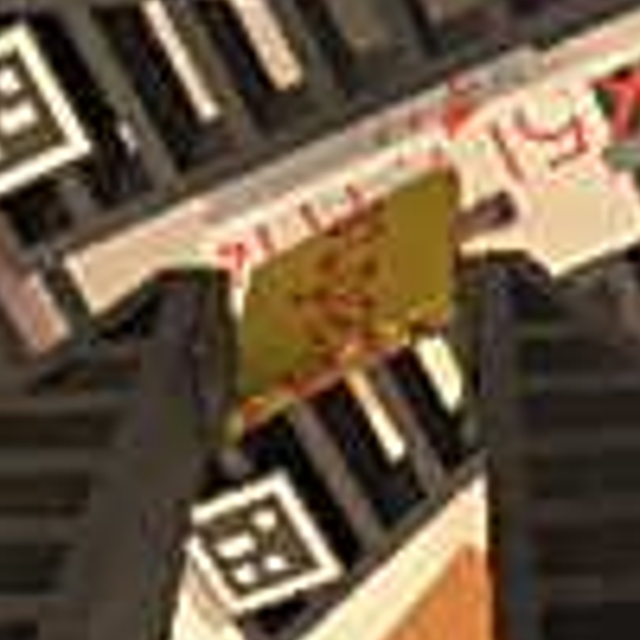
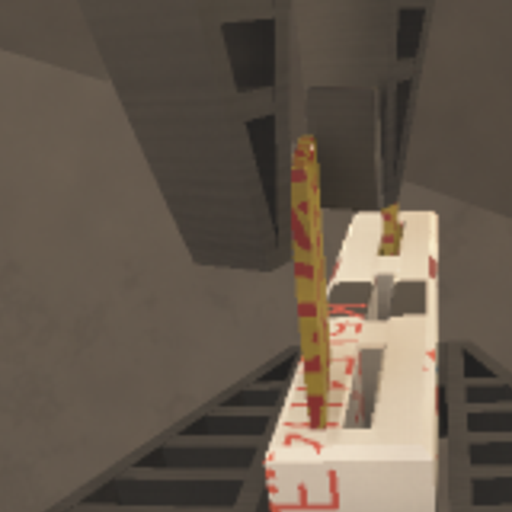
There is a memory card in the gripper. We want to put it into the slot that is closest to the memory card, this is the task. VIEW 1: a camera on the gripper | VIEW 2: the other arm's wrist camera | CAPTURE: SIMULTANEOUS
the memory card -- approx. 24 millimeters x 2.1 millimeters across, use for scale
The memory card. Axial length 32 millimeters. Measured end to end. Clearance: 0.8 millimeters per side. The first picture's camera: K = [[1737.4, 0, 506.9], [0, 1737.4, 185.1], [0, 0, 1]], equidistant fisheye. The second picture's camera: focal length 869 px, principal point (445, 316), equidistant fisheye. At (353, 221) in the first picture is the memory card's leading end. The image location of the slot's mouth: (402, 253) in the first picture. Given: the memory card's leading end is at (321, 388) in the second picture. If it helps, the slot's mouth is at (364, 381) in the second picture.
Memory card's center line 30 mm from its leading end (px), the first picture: (338, 357)
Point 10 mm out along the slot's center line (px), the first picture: (400, 295)
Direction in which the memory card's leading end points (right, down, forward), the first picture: [-0.04, -0.37, 0.93]
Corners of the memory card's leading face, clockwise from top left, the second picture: (317, 353), (331, 353), (326, 430), (309, 431)
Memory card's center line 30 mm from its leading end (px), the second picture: (304, 166)
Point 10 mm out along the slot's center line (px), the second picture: (359, 313)
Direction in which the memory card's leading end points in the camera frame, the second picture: [0.02, 0.93, 0.36]
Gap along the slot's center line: 0.4 mm
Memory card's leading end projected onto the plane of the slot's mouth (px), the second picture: (321, 391)
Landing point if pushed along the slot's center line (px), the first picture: (354, 219)
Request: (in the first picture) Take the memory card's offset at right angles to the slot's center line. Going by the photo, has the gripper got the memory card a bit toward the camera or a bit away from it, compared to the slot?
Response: A bit toward the camera, 3.3 mm.
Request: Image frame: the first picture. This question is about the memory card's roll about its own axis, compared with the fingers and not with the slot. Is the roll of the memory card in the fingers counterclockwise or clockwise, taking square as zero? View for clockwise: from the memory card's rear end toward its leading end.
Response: Counterclockwise
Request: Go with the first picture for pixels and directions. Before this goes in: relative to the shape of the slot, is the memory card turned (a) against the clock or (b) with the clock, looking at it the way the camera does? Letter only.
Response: a
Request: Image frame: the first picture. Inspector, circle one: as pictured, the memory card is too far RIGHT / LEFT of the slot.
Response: Left
